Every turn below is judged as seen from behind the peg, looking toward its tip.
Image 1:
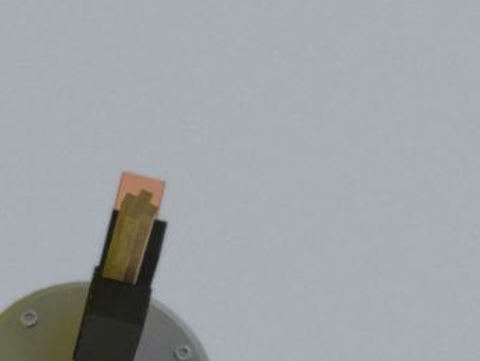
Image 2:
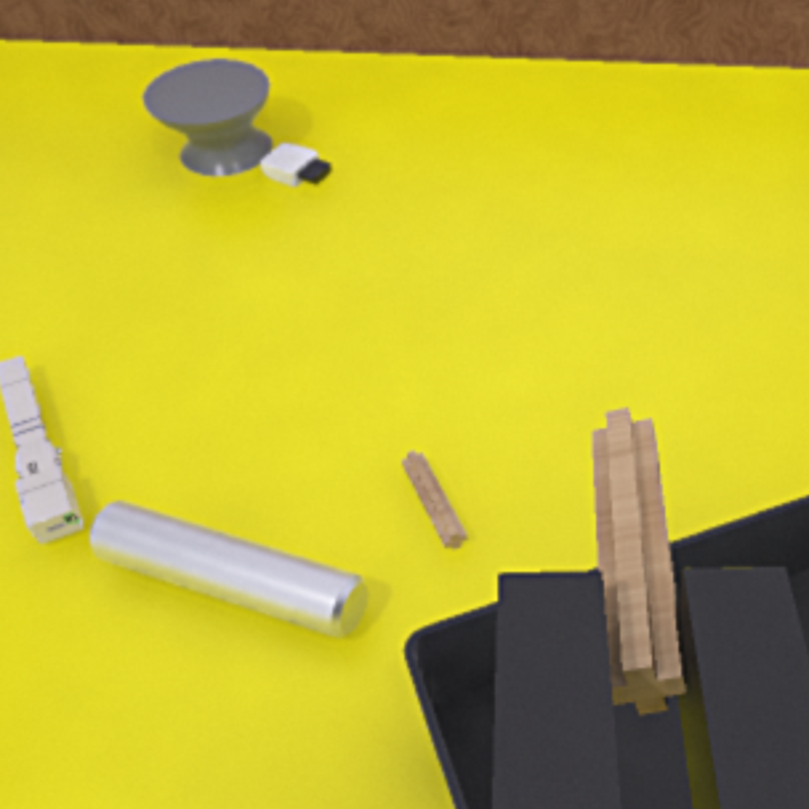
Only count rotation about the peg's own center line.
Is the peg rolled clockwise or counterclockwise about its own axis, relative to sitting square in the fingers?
Counterclockwise
